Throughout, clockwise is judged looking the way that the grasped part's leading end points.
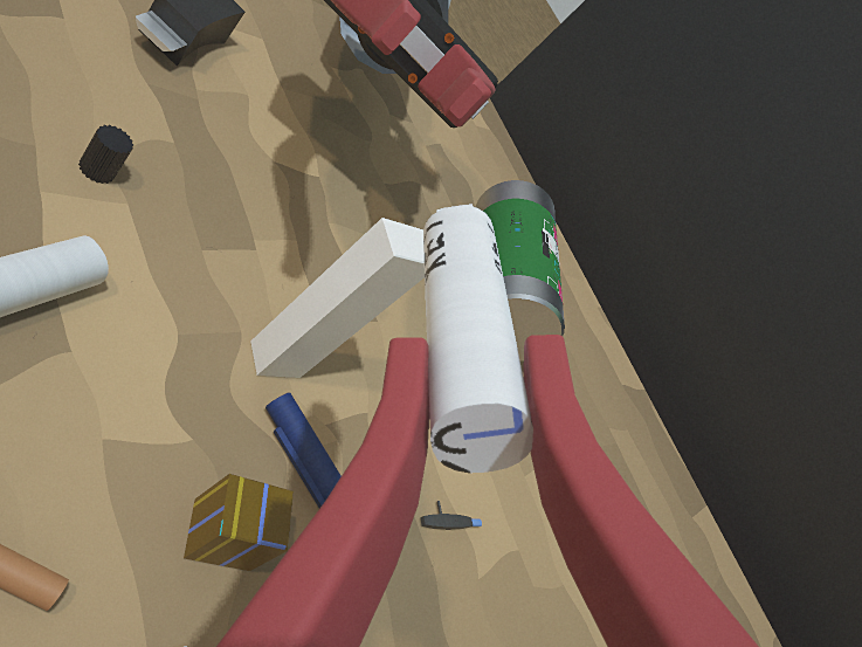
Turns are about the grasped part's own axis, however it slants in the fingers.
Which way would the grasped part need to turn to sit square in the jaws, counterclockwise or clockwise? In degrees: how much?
6 deg clockwise
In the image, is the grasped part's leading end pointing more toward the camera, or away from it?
away
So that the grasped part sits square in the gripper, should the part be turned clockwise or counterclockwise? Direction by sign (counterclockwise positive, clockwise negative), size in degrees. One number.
-6
